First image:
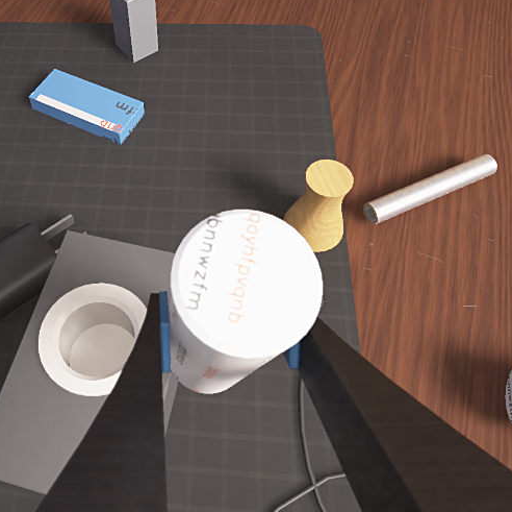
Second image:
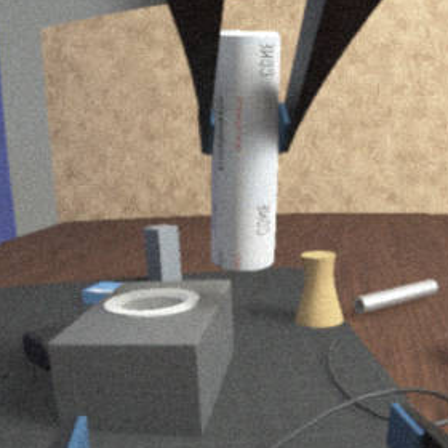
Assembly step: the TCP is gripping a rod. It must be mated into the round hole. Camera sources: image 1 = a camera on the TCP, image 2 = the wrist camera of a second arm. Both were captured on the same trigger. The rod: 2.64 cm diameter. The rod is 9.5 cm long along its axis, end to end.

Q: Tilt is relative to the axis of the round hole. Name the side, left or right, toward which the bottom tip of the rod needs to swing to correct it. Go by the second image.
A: right
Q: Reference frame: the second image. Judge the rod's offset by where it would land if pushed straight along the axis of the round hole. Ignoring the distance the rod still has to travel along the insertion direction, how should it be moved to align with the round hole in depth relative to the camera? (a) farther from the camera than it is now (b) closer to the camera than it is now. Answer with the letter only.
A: a
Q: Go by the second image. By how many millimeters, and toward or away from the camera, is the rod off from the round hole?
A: 9.8 mm toward the camera.
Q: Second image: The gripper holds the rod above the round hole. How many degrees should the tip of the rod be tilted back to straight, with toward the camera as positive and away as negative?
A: +11°
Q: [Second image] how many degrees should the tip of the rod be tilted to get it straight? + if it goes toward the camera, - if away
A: +11°
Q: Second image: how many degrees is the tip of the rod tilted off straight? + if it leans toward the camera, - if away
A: -11°
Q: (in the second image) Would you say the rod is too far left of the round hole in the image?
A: No
